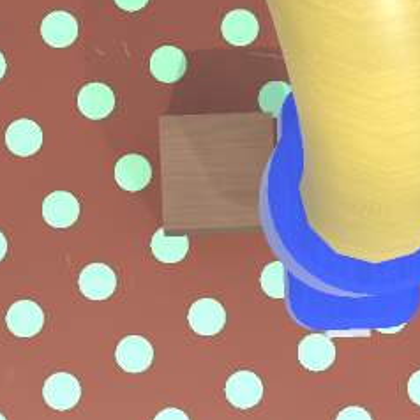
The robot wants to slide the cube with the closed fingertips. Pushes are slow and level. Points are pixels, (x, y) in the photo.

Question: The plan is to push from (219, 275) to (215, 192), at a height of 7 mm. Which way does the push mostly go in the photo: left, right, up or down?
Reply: up

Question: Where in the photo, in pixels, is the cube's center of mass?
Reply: (216, 176)

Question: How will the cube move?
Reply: It slides along with almost no turn.
